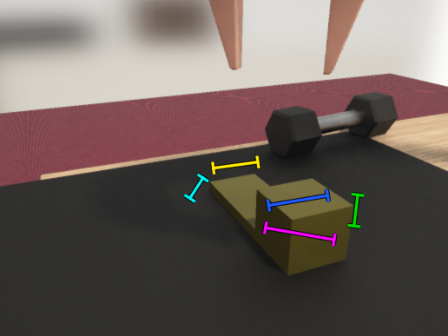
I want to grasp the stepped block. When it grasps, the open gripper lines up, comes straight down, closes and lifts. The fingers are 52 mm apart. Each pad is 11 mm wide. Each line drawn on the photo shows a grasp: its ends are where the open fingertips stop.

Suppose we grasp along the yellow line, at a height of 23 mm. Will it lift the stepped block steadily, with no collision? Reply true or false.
false
